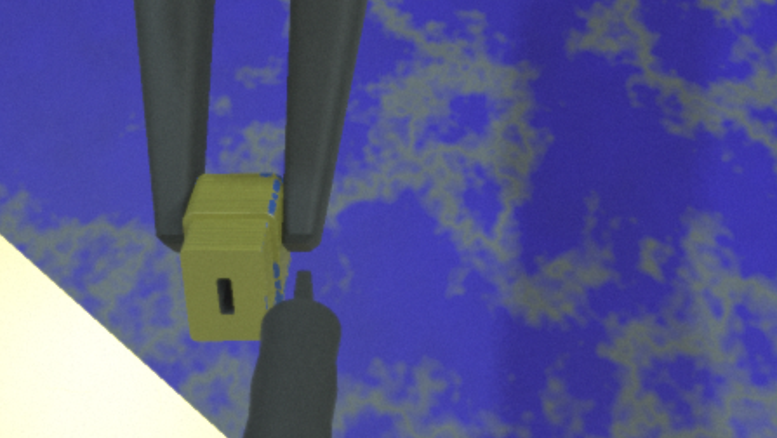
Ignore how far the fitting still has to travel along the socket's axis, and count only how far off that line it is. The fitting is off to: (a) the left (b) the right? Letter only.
b

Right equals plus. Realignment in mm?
-13 mm

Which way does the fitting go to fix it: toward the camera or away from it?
Away from the camera, 29 mm.

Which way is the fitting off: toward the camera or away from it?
Toward the camera, 29 mm.
